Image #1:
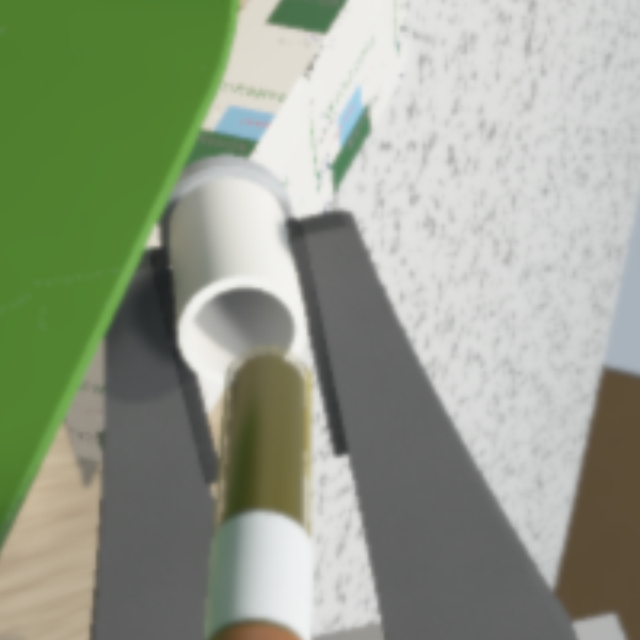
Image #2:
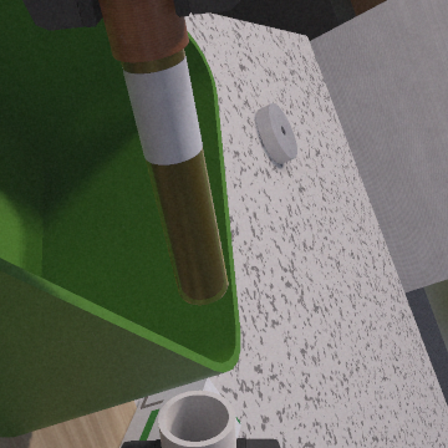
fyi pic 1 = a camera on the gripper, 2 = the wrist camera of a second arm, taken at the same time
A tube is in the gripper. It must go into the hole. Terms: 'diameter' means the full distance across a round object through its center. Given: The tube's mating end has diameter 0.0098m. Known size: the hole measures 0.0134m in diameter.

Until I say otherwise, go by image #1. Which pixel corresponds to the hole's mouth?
[242, 332]

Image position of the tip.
[268, 378]

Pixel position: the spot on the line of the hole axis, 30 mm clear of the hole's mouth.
[264, 468]

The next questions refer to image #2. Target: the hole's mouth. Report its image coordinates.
[196, 417]

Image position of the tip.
[204, 290]

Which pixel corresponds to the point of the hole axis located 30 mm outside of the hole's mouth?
[187, 302]

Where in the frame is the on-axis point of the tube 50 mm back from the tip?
[145, 25]

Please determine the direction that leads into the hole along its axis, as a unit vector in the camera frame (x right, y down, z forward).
[0.02, 0.77, 0.64]

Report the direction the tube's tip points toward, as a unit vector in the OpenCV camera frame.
[0.14, 0.74, 0.65]

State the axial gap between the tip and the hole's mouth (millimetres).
25.9 mm

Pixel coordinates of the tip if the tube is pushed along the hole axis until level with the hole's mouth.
[210, 386]

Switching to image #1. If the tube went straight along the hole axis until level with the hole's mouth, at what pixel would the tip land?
[249, 266]

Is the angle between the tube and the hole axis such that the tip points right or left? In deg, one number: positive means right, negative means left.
+7

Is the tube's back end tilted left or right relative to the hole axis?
Left

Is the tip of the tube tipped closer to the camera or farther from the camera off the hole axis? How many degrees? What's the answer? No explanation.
Closer, 2 degrees

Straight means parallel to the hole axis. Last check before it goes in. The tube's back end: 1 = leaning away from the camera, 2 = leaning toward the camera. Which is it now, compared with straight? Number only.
1

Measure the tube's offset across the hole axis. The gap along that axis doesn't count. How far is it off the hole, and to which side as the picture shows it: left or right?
2.1 mm to the right

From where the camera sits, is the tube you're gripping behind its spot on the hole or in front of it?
In front

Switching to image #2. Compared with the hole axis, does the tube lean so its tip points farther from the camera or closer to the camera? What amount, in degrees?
Farther, 1 degree
